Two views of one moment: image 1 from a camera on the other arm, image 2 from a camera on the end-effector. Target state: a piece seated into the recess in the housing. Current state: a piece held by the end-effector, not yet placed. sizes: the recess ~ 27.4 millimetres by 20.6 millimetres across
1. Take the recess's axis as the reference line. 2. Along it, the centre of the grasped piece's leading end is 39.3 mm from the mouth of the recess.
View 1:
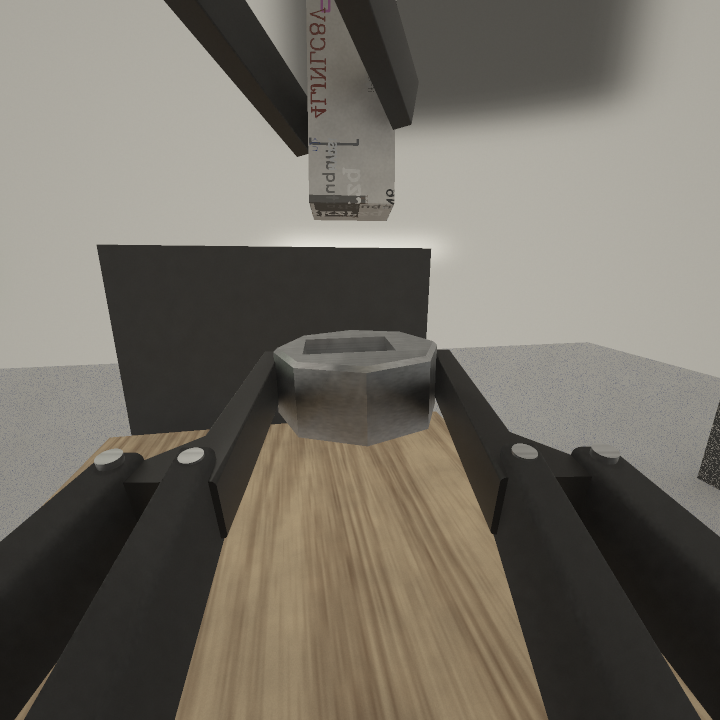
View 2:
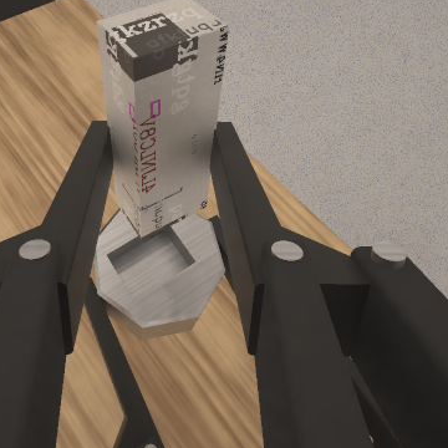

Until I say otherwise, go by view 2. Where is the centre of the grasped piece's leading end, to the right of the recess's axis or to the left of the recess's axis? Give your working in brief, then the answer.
Tip at (161, 204), recess at (151, 258)
Gap along the axis ≈ 39.3 mm
Pushed straight in, it lands at (154, 251)
Its miss has a component of 2.3 px right
Scale that way ≈ 2.61 px/mm
Offset = 2.3 / 2.61 = 0.9 mm
Answer: Right
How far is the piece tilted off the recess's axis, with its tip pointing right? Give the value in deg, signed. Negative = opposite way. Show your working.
Tip at (161, 204)
50 mm back along its center line: (161, 78)
If it were straight, that would be at (175, 102)
The difference has a component of 17.3 px left
At about 4.34 px/mm, that's 17.3 / 4.34 = 4.0 mm
Its tail end leans asin(4.0 / 50) = 5° that way, so its tip points right
Answer: 5
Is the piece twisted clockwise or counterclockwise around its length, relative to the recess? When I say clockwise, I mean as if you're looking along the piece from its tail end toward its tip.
Clockwise
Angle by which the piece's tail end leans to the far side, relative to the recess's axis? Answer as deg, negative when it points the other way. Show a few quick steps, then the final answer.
If it were straight, the piece would be seen about 27° from end-on
It's seen about 36° from end-on
Its tail end leans 36 - 27 = 9° to the far side, so its tip points to the near side
Answer: 9
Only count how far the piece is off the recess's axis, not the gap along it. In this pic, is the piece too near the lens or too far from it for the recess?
Too far
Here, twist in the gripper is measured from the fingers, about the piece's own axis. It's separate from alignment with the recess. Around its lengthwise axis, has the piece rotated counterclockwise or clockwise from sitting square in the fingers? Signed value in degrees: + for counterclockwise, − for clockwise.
32
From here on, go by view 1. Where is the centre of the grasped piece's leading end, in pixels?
(351, 212)
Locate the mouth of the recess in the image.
(347, 344)
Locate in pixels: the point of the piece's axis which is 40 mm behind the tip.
(350, 66)
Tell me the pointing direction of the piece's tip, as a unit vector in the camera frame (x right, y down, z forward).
[0.00, 0.99, 0.10]
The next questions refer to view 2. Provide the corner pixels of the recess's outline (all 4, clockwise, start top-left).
(106, 254), (165, 219), (195, 261), (134, 302)
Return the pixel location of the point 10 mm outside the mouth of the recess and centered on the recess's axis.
(152, 248)
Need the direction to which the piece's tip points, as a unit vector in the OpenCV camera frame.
[0.00, 0.72, 0.69]
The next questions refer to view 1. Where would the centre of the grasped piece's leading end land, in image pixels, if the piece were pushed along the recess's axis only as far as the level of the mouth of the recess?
(354, 343)
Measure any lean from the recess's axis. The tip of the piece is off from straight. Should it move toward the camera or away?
away
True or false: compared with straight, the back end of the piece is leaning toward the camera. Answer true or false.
false
